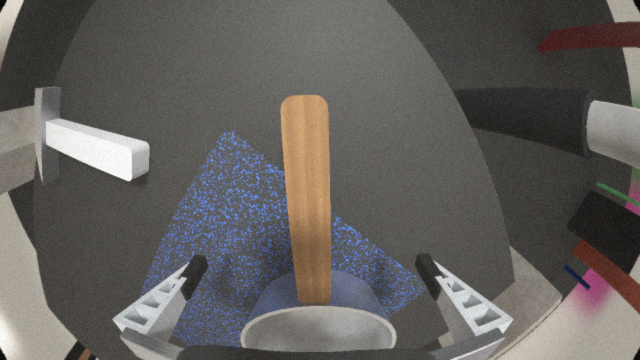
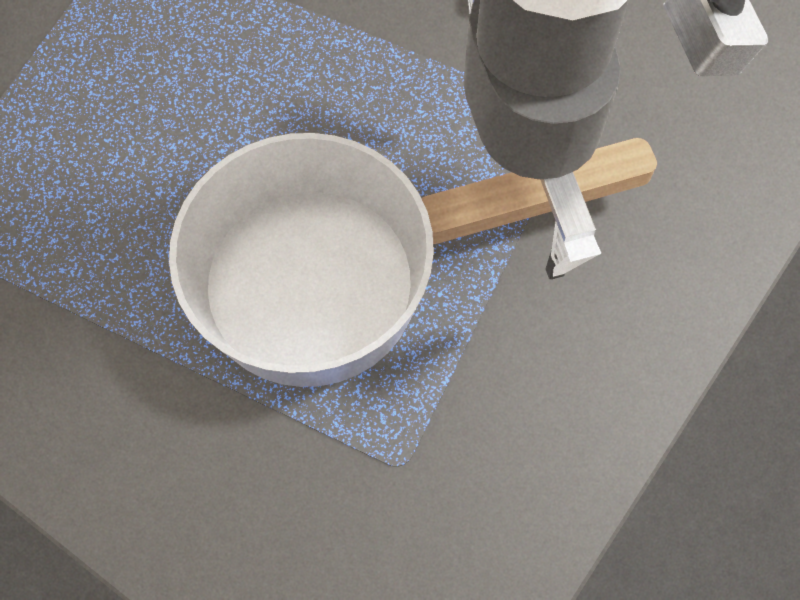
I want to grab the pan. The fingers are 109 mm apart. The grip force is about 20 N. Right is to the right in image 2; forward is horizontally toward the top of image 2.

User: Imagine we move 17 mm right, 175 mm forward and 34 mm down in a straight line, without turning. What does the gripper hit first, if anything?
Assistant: Nothing
